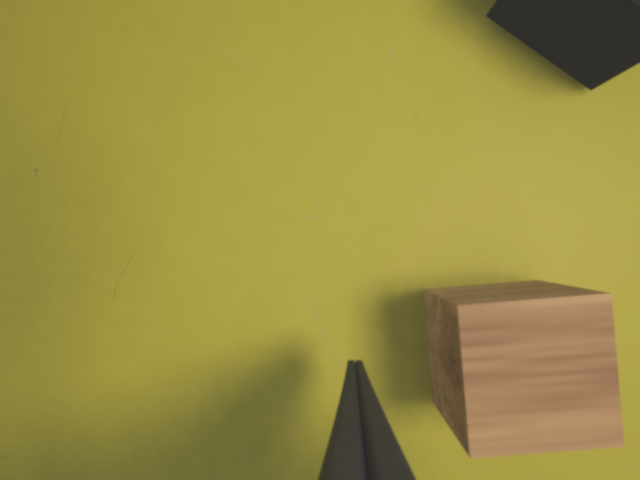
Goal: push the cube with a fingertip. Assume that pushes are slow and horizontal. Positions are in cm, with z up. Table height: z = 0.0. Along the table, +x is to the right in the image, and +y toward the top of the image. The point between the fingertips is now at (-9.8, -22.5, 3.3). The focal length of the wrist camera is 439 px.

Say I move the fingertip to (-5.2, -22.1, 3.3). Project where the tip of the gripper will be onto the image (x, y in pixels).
(490, 367)

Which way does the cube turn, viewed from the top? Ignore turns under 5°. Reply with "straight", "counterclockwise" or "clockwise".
straight
